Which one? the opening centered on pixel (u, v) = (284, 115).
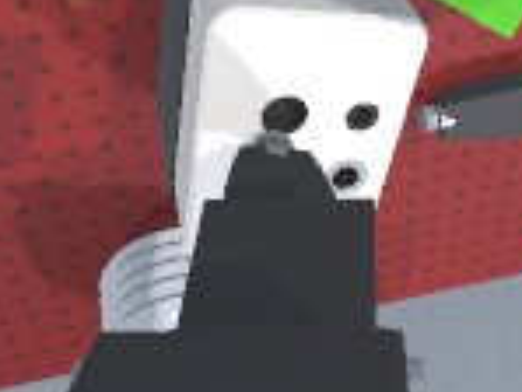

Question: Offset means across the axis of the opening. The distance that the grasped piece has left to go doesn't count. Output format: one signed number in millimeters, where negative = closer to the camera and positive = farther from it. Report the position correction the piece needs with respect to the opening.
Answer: -4.0

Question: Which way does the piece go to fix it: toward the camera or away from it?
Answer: Toward the camera, 4.0 mm.

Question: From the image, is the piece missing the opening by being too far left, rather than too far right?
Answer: Yes

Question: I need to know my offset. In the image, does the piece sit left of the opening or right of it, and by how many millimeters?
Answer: Left of it, 3.8 mm

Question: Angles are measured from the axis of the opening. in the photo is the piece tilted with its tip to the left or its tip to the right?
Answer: right

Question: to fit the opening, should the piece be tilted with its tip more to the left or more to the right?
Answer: left

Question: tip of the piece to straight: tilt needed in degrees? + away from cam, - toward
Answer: -10°

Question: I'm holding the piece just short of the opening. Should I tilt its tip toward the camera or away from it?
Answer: Toward the camera.

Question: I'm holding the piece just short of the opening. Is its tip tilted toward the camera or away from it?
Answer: Away from the camera.
